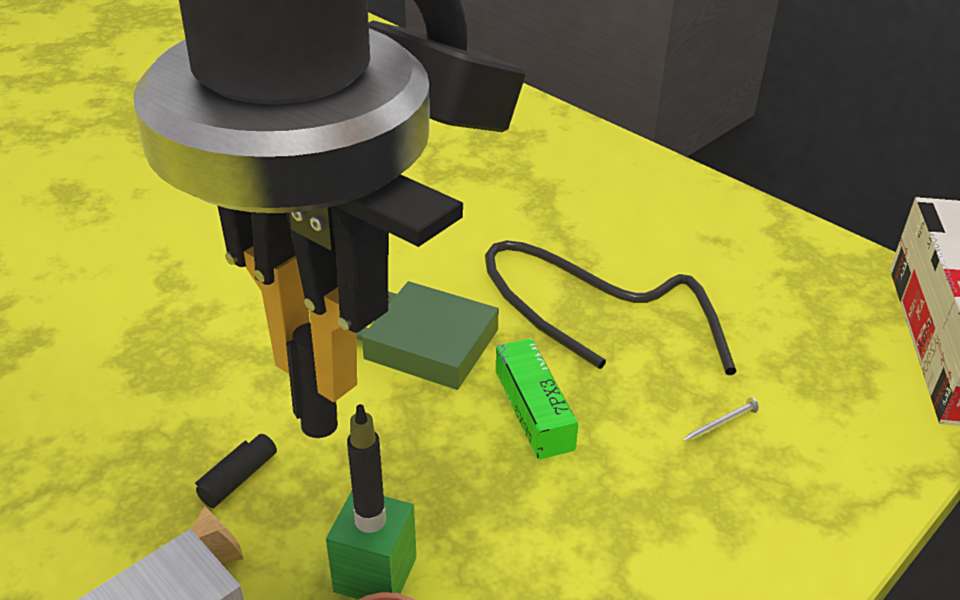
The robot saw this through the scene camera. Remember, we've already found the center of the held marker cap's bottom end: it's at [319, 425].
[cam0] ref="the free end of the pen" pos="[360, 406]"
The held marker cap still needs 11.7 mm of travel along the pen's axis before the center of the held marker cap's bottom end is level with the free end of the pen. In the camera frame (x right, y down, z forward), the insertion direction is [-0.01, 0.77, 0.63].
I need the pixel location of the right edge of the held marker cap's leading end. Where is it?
[337, 423]
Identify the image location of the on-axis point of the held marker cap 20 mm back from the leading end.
[316, 386]
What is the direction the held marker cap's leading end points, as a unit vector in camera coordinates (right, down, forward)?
[-0.04, 0.80, 0.60]
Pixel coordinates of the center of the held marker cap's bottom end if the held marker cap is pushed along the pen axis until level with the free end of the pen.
[322, 446]
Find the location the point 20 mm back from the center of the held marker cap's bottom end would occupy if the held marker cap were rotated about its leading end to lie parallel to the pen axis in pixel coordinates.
[314, 387]
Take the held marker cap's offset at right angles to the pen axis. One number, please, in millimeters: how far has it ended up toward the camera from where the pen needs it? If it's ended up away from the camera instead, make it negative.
+18.8 mm
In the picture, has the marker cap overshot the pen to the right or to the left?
It has overshot to the left.
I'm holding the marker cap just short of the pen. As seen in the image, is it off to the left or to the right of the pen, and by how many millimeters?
To the left, 16.2 mm
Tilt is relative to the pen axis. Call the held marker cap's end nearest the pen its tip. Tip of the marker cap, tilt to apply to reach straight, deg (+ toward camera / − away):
-2.1°
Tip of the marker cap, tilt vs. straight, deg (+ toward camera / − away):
2.1°
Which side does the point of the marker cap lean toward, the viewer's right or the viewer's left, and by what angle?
The viewer's left, 2.1°
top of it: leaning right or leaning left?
right
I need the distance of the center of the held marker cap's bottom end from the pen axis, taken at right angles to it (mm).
24.9
